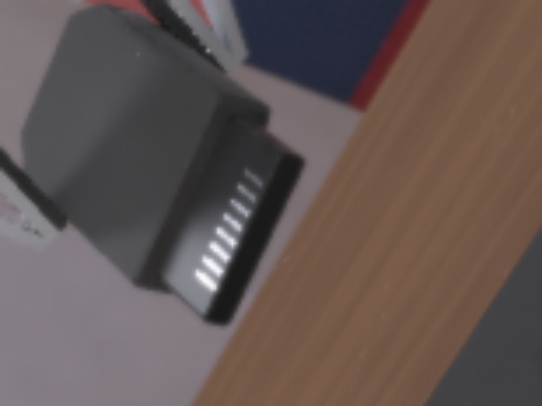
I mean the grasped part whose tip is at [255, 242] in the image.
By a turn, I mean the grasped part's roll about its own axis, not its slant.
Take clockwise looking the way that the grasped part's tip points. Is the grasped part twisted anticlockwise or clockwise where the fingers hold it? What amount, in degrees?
29 degrees clockwise
